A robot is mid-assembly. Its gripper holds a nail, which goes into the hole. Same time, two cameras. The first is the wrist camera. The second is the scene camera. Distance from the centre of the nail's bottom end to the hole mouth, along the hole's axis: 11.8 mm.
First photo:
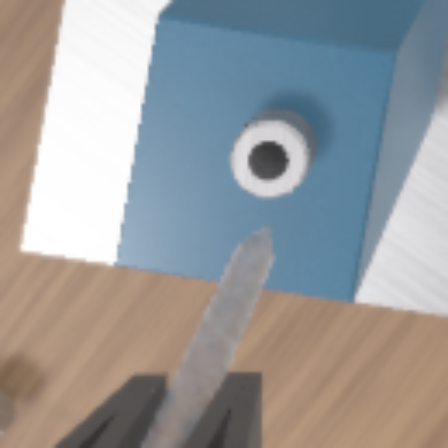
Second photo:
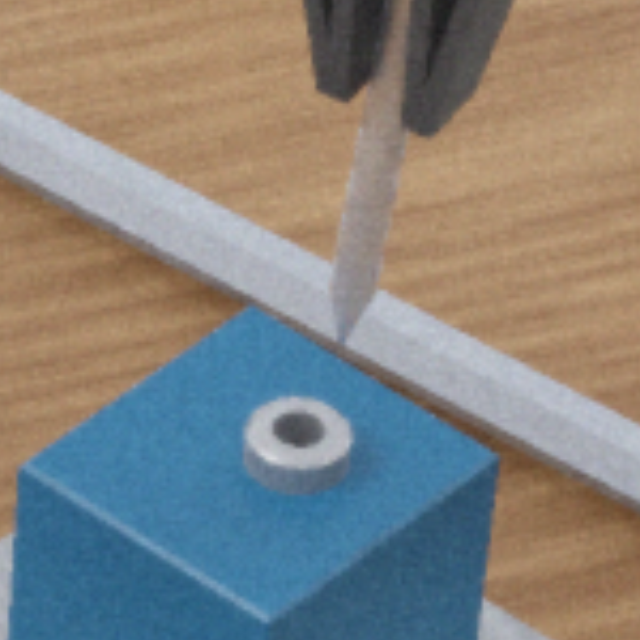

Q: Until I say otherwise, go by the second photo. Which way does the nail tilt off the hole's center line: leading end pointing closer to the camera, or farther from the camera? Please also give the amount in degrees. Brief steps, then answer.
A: If it were straight, the nail would be seen about 50° from end-on
It's seen about 48° from end-on
Its back end leans 50 - 48 = 2° closer to the camera, so its leading end points farther from the camera
Answer: farther, 2°
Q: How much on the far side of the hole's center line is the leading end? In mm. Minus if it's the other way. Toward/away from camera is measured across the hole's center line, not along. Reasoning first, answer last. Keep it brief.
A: The second photo: leading end at (341, 341), hole at (299, 429)
The first photo: leading end at (267, 227), hole at (268, 160)
Let g be the gap along the axis, d the offset away from the second photo's camera, and s the offset to the right in the second photo
s ≈ 2.7 mm
In the second photo it looks 7.3 mm out along the axis: 0.76 g + 0.65 d = 7.3
In the first photo it looks 3.6 mm across the axis (right is positive): -0.87 d + 0.5 s = 3.6
Solving: g = 11.8 mm, d = -2.6 mm
Answer: -2.6
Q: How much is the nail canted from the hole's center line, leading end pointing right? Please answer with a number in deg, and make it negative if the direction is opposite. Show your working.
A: Leading end at (341, 341)
30 mm back along its center line: (399, 53)
If it were straight, that would be at (372, 41)
The difference has a component of 28.1 px right
At about 12.98 px/mm, that's 28.1 / 12.98 = 2.2 mm
Its back end leans asin(2.2 / 30) = 4° that way, so its leading end points left
Answer: -4
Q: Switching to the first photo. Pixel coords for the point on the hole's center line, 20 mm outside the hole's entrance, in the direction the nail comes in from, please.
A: (201, 261)
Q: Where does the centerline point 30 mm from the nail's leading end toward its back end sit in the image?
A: (177, 427)
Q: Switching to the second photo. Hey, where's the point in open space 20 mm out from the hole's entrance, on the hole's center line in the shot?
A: (318, 237)
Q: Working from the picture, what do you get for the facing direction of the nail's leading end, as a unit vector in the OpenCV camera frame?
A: [-0.12, 0.65, 0.75]
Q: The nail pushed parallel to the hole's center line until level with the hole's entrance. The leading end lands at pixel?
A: (330, 453)
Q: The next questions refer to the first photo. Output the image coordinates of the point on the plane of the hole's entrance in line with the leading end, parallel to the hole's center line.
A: (301, 170)
